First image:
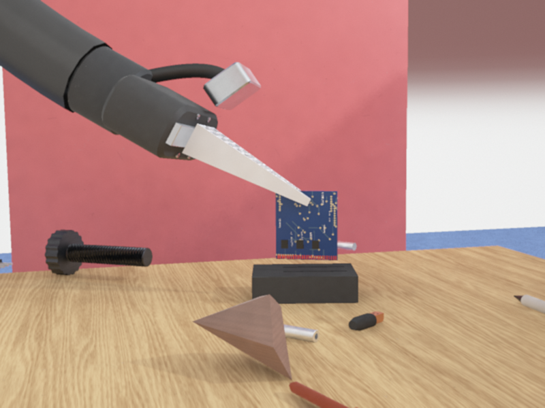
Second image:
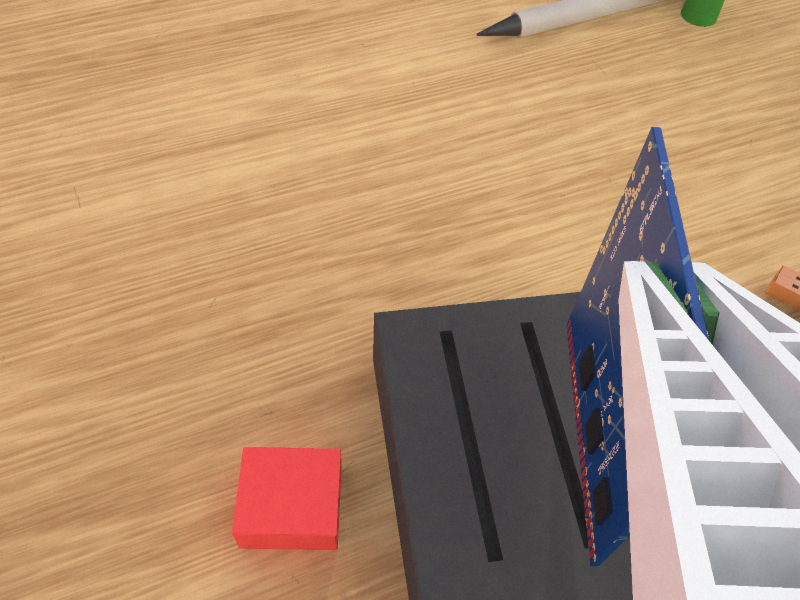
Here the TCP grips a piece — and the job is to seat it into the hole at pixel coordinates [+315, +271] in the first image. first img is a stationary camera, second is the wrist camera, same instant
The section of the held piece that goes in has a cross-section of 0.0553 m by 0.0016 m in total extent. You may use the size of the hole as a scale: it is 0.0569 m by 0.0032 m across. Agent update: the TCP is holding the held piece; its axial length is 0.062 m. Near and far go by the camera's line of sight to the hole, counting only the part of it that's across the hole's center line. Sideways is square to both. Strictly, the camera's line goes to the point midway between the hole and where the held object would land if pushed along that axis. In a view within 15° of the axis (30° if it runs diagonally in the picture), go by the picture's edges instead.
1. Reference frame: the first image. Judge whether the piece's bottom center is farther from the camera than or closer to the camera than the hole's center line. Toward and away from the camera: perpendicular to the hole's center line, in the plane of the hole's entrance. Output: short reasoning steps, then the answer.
The first image: bottom at (306, 259), hole at (315, 271)
The second image: bottom at (580, 434), hole at (555, 424)
Let g be the gap along the axis, d the offset away from the first image's camera, and s the offset to the right in the first image
s ≈ -7.5 mm
In the first image it looks 10.5 mm out along the axis: 0.98 g + 0.2 d = 10.5
In the second image it looks 5.5 mm across the axis (right is positive): -0.81 d - 0.59 s = 5.5
Solving: g = 11.0 mm, d = -1.3 mm
=> closer
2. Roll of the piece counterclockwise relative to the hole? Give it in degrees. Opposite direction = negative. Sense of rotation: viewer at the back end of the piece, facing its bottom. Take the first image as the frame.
-11
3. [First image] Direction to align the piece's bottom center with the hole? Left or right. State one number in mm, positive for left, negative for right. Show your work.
Bottom at (306, 259), hole at (315, 271)
Gap along the axis ≈ 10.9 mm
Pushed straight in, it lands at (306, 271)
Its miss has a component of 8.4 px left
Scale that way ≈ 1.12 px/mm
Offset = 8.4 / 1.12 = 7.5 mm
=> -7.5
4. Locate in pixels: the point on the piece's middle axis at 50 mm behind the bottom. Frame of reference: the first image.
(306, 204)
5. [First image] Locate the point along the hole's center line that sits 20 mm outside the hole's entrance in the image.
(314, 249)
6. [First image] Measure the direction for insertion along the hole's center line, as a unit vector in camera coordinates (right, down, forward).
[0.01, 0.99, 0.11]
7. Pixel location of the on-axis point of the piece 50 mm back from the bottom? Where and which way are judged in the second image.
(658, 303)
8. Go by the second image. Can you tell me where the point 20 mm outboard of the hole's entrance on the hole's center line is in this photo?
(576, 383)
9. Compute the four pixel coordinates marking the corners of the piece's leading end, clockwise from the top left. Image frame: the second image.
(566, 328), (573, 328), (597, 562), (589, 562)
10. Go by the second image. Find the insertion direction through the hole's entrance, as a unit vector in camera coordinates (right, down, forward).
[-0.04, 0.56, 0.83]
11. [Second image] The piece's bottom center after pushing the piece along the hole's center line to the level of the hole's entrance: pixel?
(568, 454)
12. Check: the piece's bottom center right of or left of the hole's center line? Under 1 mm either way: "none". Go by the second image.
right
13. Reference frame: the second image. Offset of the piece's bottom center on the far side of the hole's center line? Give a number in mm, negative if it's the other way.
-5.1
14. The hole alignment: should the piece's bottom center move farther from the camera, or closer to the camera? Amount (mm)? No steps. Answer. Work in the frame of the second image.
farther, 5.1 mm
